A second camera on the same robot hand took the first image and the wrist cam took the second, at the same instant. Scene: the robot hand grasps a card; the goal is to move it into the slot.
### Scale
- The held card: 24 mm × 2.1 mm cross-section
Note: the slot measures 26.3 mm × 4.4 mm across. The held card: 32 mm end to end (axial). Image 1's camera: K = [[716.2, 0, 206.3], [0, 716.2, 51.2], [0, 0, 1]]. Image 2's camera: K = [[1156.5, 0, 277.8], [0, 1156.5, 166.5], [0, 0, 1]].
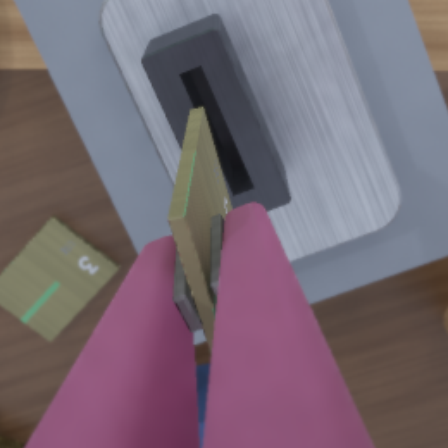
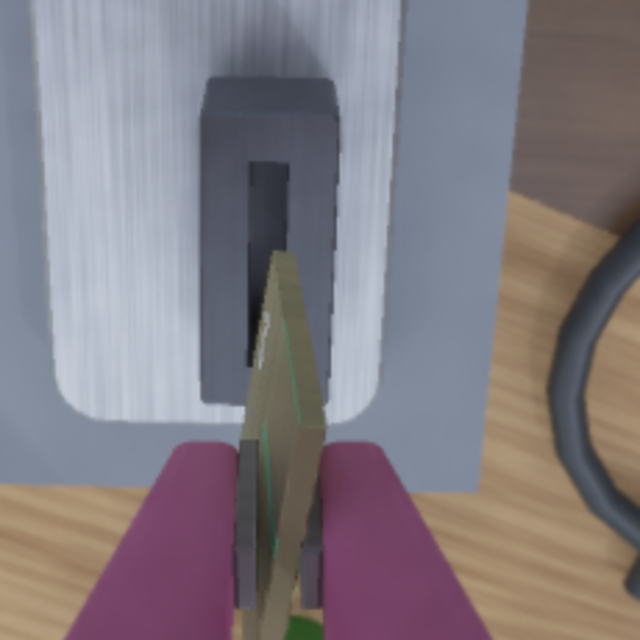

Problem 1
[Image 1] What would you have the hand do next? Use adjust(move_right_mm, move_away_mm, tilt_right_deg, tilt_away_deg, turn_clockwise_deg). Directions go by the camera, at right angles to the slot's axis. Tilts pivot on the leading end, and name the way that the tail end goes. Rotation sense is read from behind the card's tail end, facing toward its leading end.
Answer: adjust(0.0, 0.3, 2, -4, -8)
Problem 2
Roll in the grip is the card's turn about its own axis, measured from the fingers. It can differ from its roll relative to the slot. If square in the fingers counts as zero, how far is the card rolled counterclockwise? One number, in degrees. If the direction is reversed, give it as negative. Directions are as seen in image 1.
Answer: -9.4
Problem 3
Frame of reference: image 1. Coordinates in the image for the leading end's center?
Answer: (216, 175)
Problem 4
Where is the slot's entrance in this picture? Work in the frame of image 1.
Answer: (217, 132)
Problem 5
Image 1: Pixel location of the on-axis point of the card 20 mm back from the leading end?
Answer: (209, 246)
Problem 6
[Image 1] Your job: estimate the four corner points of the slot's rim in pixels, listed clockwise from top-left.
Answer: (179, 74), (201, 65), (254, 188), (233, 196)
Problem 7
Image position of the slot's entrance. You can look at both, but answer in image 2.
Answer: (267, 268)
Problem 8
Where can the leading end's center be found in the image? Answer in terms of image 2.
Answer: (263, 362)
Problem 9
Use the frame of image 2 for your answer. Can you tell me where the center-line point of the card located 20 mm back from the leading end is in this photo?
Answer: (275, 476)
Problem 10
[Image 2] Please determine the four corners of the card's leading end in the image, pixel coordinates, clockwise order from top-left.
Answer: (272, 249), (294, 252), (255, 467), (235, 465)
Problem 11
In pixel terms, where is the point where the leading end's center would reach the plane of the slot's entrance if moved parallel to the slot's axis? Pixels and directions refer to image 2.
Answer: (266, 270)
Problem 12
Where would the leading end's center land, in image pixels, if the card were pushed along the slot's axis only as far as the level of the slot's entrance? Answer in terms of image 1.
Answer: (217, 130)
